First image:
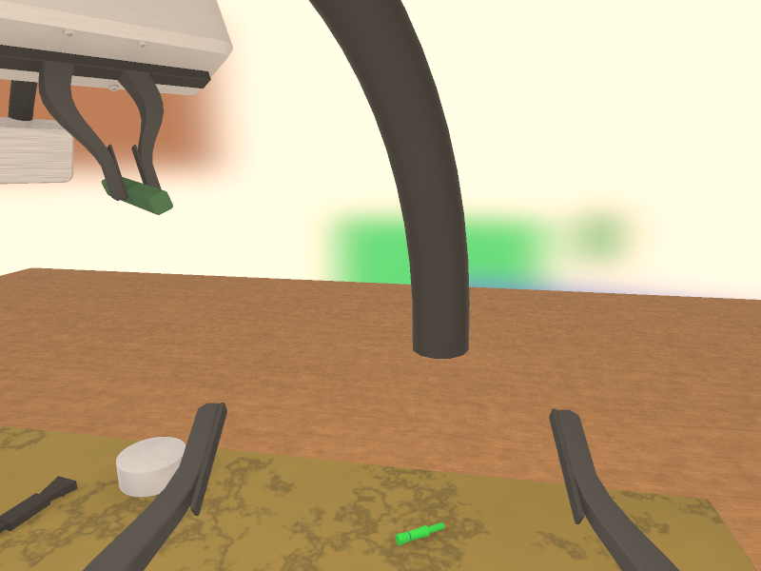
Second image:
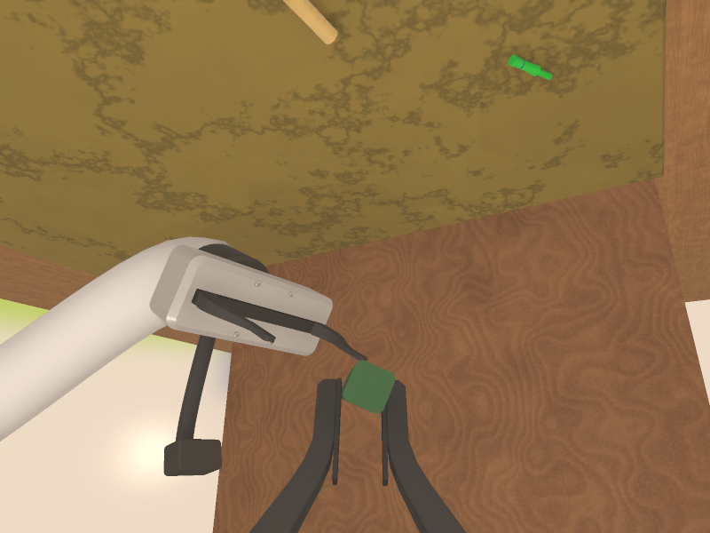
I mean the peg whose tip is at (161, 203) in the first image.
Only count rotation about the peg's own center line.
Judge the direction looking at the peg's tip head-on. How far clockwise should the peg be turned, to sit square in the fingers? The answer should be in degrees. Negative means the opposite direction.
+22
